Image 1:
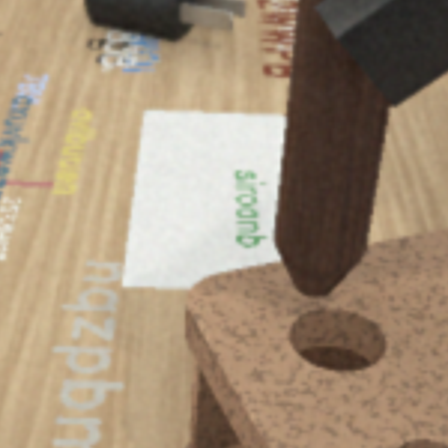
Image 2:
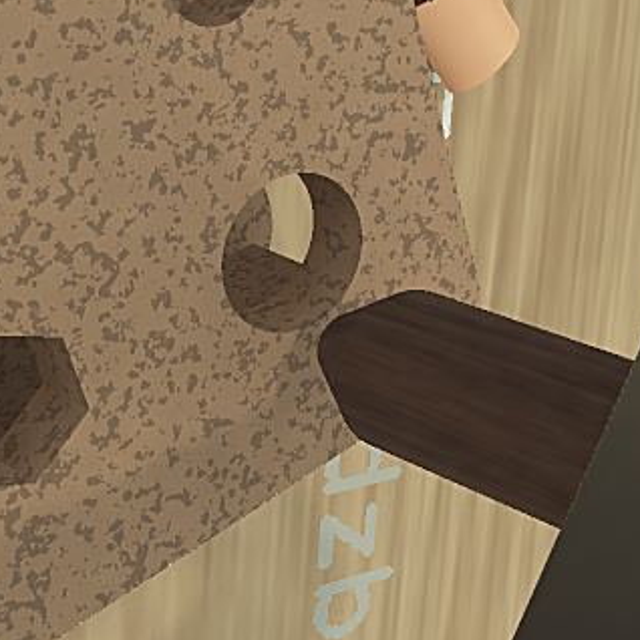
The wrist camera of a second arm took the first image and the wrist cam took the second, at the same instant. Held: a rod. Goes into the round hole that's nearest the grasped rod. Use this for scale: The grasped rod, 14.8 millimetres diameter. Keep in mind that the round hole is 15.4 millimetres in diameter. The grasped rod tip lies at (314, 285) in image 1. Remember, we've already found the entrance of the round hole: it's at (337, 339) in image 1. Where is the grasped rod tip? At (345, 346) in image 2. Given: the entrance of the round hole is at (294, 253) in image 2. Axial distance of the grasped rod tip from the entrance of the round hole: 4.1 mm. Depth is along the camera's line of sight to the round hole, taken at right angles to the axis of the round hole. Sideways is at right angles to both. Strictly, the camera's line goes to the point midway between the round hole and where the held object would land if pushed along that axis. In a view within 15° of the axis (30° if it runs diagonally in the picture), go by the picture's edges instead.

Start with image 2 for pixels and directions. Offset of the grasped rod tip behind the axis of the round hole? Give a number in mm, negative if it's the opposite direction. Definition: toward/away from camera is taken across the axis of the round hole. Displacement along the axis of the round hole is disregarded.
+6.7

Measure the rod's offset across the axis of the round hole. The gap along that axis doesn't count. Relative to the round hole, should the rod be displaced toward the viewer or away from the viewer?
Toward the viewer

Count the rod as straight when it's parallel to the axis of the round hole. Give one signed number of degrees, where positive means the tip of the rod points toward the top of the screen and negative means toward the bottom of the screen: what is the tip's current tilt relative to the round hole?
-2

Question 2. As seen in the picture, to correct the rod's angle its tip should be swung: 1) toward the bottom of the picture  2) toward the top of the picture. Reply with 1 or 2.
2

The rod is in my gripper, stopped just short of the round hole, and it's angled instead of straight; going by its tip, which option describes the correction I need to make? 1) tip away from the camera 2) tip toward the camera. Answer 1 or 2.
2

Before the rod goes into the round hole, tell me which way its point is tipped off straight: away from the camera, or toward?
Away

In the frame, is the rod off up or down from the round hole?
down

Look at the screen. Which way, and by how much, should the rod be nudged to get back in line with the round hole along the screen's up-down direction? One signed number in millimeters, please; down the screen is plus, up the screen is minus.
-6.0 mm
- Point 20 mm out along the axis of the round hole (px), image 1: (351, 234)
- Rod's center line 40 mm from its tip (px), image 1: (343, 66)
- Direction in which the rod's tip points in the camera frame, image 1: [-0.04, 0.83, 0.55]
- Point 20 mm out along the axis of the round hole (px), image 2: (433, 309)
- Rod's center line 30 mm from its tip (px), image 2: (564, 431)
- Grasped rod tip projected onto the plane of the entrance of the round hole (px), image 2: (319, 334)
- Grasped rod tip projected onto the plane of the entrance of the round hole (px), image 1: (311, 305)

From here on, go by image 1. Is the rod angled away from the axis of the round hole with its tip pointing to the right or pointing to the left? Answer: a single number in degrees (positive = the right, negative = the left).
-1
